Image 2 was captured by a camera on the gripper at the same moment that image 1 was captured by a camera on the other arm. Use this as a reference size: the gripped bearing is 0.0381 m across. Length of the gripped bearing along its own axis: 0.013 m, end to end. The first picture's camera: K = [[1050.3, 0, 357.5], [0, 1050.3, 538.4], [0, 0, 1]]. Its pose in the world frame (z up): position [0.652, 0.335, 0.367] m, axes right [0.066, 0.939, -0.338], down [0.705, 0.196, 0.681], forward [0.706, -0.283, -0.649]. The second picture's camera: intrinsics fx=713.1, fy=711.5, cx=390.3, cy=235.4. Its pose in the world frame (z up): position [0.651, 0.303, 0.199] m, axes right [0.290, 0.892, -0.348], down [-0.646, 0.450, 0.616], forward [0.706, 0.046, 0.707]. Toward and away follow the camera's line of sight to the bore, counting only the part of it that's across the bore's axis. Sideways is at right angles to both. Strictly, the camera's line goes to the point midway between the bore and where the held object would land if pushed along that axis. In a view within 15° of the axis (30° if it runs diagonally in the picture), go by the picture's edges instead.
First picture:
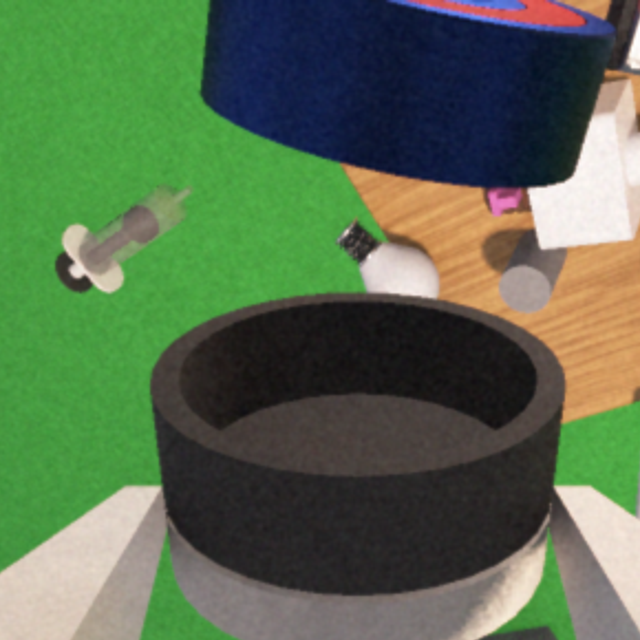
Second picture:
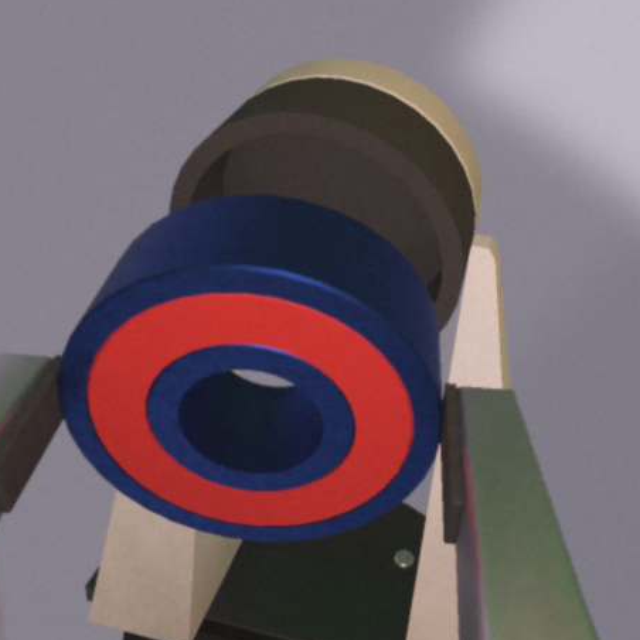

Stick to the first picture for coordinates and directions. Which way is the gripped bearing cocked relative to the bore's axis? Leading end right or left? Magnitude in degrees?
10.7° left
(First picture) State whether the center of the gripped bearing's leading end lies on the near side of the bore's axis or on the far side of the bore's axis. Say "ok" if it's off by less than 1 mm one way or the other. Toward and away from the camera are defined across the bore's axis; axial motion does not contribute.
far side
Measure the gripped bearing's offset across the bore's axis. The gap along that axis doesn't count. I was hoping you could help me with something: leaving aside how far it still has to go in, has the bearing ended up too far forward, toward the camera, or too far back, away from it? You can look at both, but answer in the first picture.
back
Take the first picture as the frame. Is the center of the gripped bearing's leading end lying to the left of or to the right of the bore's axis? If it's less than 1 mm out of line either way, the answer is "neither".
right
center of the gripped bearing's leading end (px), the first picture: (390, 125)
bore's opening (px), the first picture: (357, 369)
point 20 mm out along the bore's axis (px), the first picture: (357, 184)
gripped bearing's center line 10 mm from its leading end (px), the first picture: (412, 16)
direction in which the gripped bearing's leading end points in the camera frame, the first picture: [-0.19, 0.82, 0.55]
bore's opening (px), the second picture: (311, 256)
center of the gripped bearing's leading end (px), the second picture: (273, 340)
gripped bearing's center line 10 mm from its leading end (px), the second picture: (256, 403)
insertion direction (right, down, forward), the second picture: [0.22, -0.52, 0.83]
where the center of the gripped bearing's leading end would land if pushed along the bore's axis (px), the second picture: (333, 231)
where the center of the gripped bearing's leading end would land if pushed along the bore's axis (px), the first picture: (387, 350)
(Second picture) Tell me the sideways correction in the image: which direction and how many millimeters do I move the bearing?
Left, 1.0 mm
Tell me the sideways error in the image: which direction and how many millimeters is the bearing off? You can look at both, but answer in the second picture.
Right, 1.0 mm
